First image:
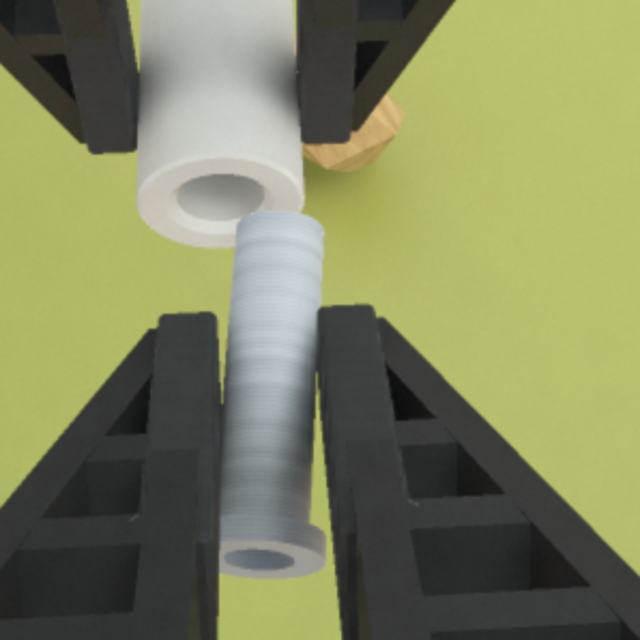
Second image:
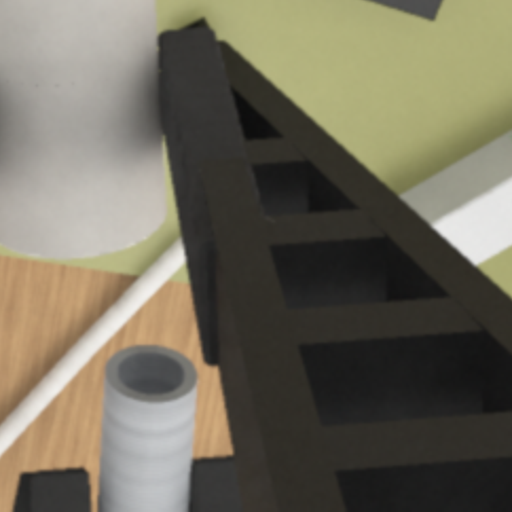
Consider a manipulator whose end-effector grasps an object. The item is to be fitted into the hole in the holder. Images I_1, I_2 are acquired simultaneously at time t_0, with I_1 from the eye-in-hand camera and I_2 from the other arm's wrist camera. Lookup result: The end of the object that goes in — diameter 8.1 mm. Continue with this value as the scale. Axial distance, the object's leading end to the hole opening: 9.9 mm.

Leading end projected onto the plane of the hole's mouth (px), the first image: (275, 142)

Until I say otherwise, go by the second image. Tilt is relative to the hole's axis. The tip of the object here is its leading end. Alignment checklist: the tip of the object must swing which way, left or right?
left

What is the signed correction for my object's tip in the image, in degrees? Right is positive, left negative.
-6°
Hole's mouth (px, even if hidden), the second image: (75, 217)
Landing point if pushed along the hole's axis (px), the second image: (144, 264)
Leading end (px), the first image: (279, 230)
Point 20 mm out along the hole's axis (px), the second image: (88, 419)

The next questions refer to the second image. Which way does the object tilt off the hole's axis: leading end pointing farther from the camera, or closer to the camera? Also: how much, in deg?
Closer, 6°

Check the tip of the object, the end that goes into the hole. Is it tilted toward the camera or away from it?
Toward the camera
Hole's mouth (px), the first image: (220, 204)

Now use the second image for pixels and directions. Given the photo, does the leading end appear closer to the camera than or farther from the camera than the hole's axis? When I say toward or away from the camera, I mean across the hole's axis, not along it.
Closer

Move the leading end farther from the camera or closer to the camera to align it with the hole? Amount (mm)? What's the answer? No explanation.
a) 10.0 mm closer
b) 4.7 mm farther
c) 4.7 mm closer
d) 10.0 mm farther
d
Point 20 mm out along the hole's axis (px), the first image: (224, 386)
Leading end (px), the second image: (151, 372)

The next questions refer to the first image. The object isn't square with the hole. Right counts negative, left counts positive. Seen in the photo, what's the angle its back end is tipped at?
6°

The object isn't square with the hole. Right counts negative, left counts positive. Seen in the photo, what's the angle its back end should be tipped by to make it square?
-6°

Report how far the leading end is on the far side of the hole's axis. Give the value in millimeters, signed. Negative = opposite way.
-10.2

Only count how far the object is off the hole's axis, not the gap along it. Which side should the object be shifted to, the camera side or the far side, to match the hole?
The far side, 10.2 mm.
